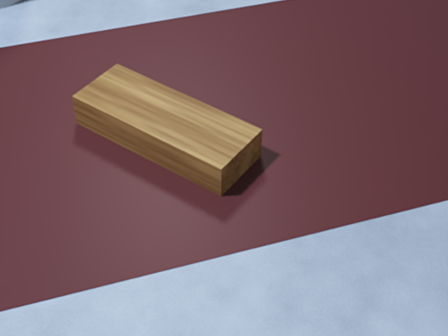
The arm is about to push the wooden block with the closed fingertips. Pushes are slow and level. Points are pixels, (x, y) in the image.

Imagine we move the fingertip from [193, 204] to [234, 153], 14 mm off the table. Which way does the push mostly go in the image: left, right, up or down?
up

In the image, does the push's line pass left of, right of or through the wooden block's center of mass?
Right of it

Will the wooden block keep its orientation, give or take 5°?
No.
